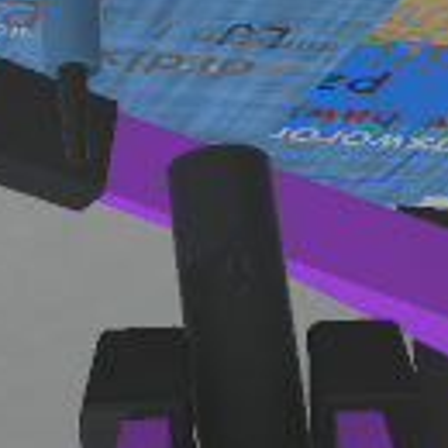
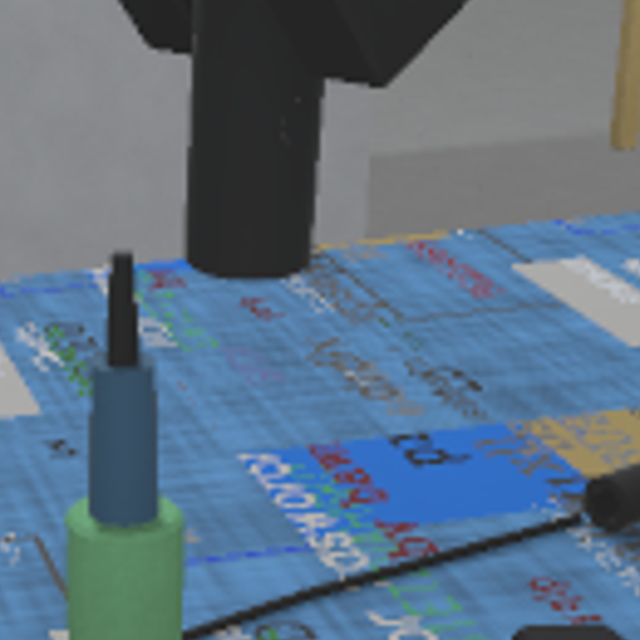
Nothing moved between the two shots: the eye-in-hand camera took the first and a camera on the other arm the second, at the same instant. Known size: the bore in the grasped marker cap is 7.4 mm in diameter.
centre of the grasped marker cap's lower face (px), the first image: (217, 163)
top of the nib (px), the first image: (77, 161)
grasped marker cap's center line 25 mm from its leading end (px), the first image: (252, 429)
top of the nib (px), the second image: (121, 254)
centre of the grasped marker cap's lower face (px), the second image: (246, 260)
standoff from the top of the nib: 2.2 mm
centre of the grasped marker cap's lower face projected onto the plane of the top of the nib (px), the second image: (246, 287)
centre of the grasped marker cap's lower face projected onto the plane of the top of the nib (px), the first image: (215, 141)

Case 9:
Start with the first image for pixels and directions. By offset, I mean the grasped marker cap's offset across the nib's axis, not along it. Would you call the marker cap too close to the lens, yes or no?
Yes

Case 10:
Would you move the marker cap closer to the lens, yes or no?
No

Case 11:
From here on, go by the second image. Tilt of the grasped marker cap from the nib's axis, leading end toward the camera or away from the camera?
away

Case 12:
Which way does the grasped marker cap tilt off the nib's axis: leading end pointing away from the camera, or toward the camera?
away
